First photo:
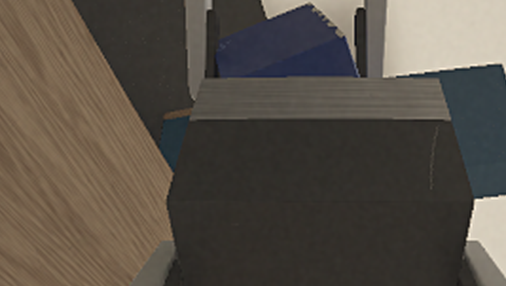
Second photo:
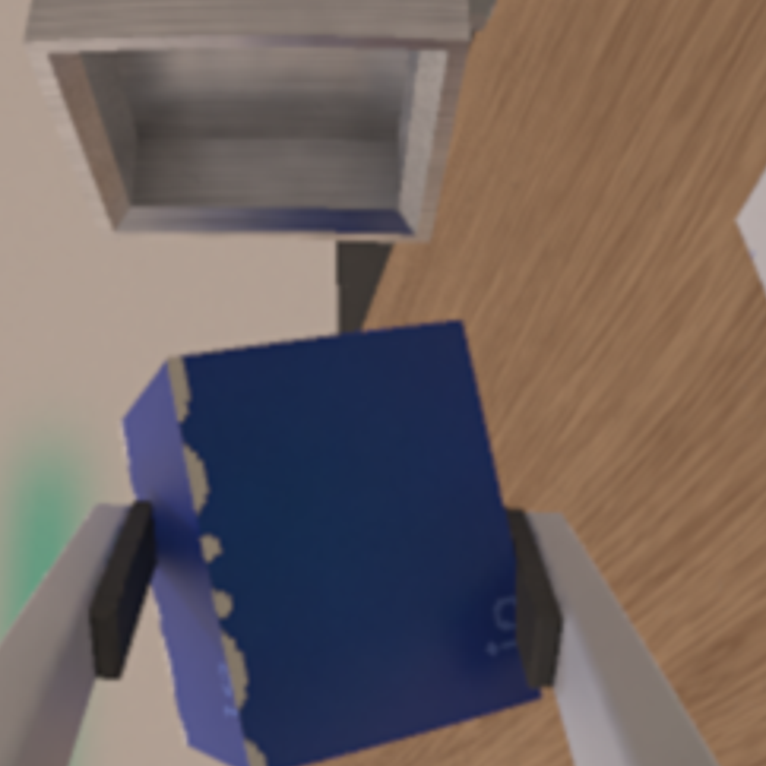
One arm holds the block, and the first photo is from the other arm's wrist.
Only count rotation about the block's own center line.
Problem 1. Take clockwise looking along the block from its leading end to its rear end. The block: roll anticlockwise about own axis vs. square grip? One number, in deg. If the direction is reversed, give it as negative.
19

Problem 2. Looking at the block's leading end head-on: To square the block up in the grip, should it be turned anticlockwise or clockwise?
Clockwise
